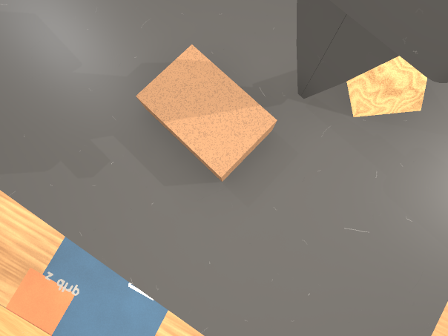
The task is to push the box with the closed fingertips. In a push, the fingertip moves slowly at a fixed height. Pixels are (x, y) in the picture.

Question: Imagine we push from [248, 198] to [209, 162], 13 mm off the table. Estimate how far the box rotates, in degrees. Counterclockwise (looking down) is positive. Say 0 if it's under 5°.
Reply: -10
